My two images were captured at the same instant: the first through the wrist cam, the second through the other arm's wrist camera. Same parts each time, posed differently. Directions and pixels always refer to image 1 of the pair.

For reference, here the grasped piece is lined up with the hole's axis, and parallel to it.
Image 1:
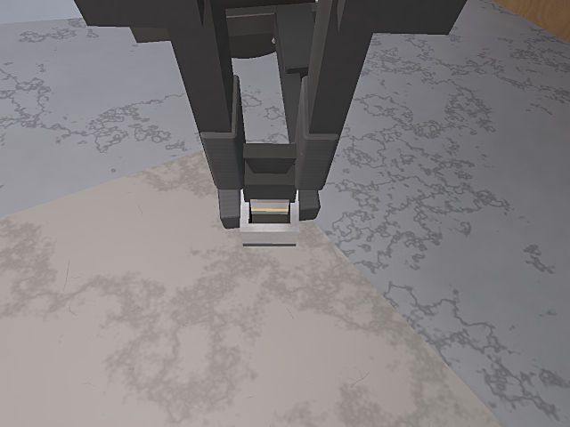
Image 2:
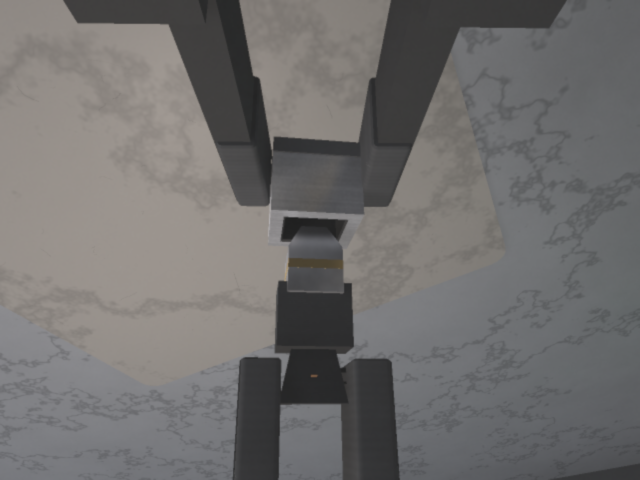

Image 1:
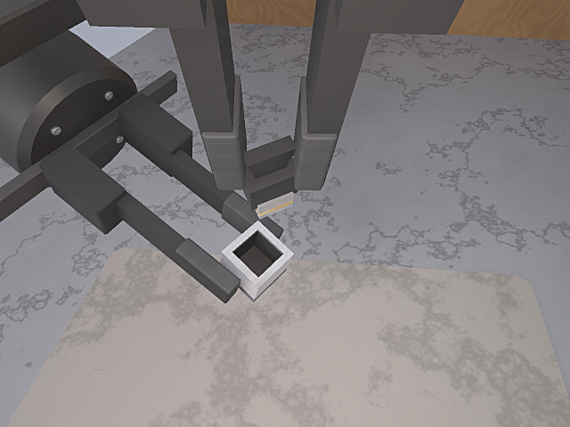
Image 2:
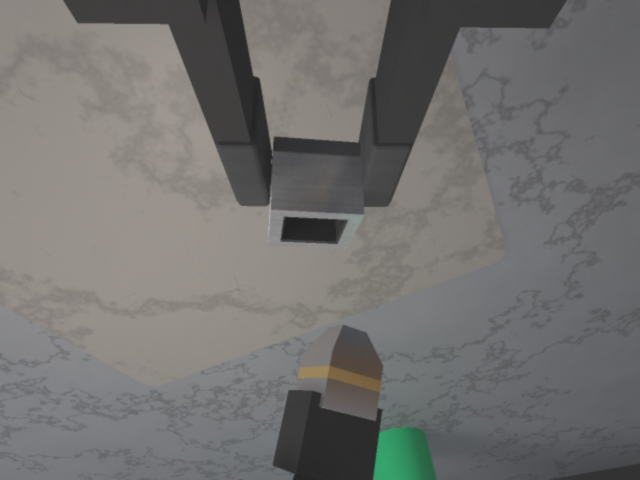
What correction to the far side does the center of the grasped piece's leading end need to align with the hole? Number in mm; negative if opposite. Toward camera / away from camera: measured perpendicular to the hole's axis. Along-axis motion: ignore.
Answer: -10.4
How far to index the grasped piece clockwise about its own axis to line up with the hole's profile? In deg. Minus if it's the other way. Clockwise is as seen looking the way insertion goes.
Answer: -22
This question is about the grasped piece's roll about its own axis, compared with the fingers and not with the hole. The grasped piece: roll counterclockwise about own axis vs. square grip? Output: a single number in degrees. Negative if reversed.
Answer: 24
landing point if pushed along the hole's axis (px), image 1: (260, 234)
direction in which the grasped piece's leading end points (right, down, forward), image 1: [-0.04, 0.34, 0.94]
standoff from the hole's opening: 30.5 mm

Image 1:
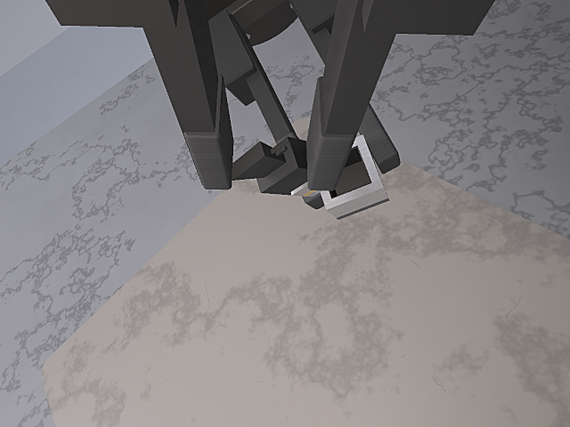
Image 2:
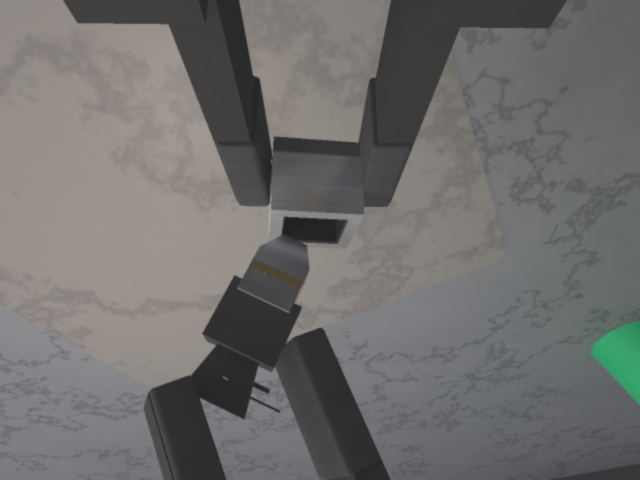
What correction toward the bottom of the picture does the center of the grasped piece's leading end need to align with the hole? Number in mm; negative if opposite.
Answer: -1.6
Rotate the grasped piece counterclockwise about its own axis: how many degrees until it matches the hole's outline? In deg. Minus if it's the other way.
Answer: 0
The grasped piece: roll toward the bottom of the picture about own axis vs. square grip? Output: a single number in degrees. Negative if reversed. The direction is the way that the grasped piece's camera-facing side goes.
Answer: -24
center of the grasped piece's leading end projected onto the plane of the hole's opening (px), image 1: (333, 176)
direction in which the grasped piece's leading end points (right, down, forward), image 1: [0.68, 0.01, 0.74]
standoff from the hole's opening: 4.4 mm

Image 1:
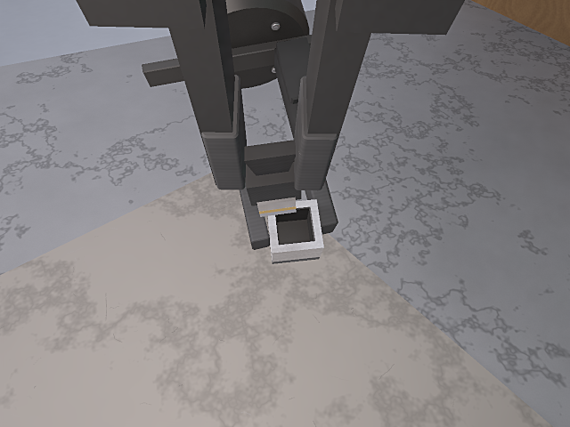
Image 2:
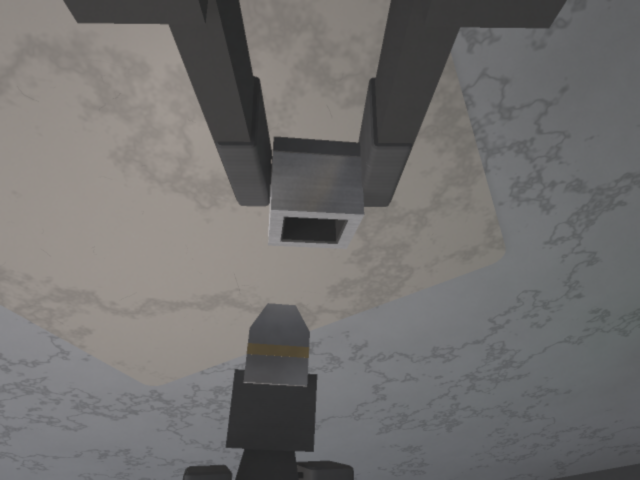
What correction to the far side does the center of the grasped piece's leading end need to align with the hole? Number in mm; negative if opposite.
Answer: -0.8
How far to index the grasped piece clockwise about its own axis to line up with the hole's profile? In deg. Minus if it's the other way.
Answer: 1
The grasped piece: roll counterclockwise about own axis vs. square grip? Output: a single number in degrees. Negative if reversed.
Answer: 7
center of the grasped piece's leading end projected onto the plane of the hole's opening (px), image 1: (276, 222)
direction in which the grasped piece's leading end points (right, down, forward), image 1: [0.03, 0.35, 0.93]
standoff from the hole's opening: 24.1 mm

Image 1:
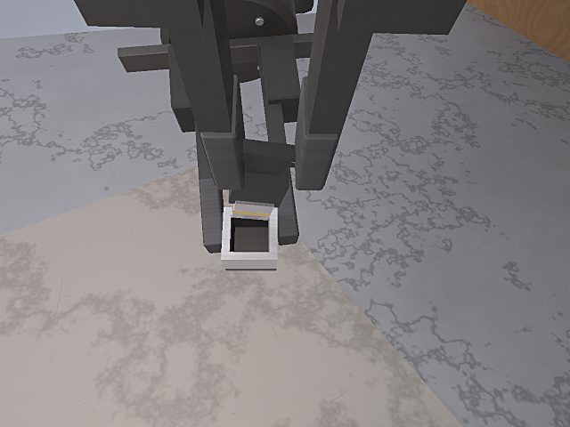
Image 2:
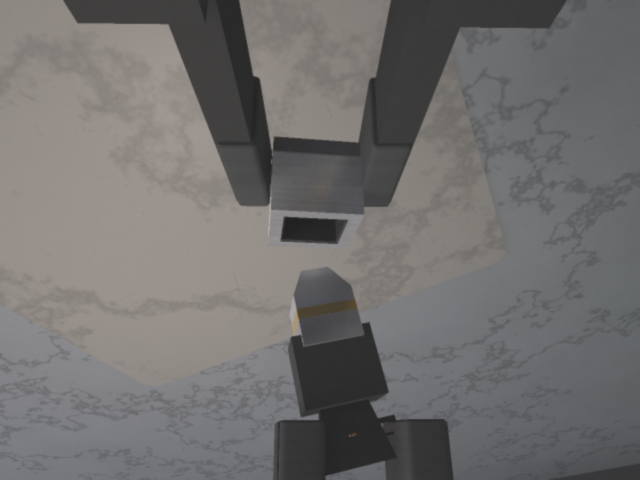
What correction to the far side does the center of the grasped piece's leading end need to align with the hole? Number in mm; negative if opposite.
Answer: -5.6
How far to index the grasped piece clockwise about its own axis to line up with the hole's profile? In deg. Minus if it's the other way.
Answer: 0
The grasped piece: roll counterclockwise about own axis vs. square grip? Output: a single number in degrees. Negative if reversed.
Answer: 1
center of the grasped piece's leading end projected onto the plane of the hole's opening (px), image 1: (248, 221)
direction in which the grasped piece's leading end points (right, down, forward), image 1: [-0.24, 0.42, 0.88]
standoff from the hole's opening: 15.3 mm

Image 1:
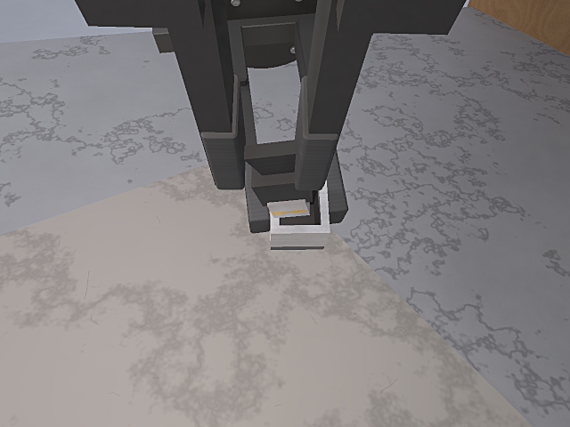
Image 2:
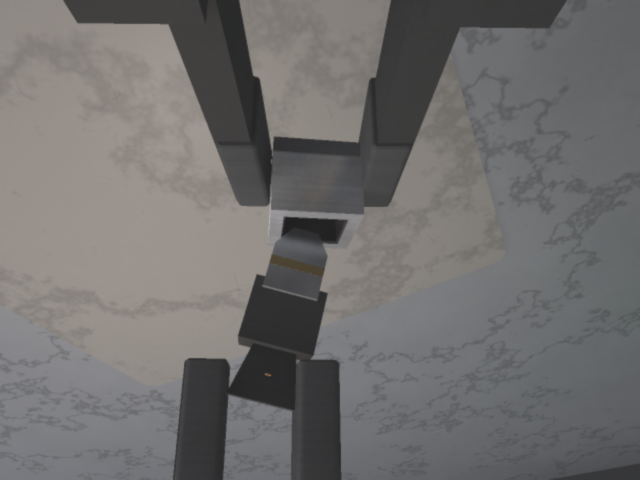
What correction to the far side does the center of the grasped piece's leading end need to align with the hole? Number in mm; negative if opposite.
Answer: 1.5
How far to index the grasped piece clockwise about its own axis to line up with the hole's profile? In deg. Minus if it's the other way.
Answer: -1
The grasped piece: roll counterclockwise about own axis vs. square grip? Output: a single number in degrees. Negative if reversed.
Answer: 0
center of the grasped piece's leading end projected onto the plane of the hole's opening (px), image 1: (294, 208)
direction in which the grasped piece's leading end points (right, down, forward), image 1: [0.20, 0.38, 0.90]
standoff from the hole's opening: 1.0 mm
